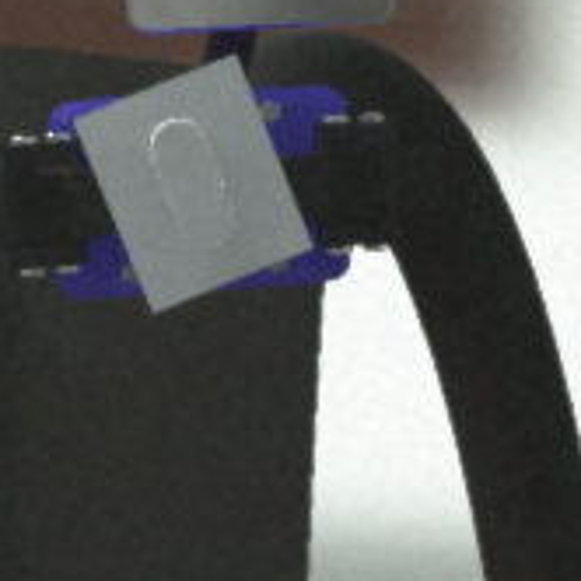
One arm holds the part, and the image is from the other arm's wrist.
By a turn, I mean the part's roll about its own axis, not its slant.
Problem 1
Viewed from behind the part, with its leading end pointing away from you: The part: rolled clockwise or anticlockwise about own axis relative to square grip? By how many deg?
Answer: 19° clockwise
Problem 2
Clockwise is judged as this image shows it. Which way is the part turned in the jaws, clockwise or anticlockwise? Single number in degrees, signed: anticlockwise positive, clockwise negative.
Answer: +19
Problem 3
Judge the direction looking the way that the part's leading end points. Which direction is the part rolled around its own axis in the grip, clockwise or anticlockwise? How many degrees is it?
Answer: 19° clockwise
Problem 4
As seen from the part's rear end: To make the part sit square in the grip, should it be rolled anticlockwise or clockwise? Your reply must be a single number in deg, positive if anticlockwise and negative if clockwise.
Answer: +19
